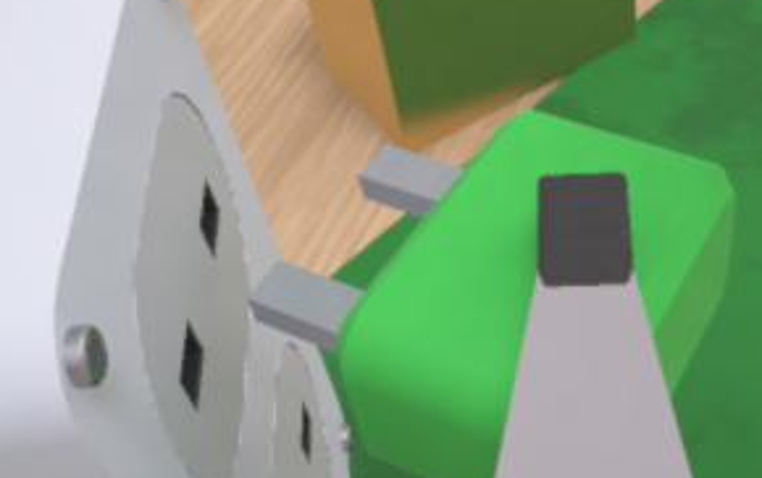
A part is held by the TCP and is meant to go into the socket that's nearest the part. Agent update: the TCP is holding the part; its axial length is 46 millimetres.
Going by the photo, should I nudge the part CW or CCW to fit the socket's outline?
Nudge it 2° CCW.

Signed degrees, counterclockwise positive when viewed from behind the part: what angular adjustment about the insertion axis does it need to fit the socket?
+2

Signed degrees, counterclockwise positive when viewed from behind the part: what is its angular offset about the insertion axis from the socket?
-2

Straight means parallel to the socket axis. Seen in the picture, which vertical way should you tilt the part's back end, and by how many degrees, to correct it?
Up, 24°

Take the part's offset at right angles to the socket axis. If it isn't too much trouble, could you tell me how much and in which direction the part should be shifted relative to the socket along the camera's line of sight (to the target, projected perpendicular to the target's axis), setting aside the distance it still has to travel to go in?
5.2 mm toward the camera

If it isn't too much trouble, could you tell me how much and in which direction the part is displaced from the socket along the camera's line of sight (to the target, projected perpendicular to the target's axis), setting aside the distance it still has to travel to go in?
5.2 mm away from the camera

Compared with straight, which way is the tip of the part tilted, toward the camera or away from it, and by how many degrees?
Away from the camera, 24°

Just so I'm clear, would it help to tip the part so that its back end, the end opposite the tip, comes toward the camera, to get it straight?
No

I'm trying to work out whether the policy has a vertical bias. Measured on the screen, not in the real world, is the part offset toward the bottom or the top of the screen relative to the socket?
Top

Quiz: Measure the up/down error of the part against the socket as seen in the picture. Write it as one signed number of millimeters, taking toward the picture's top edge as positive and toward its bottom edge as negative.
+5.3 mm
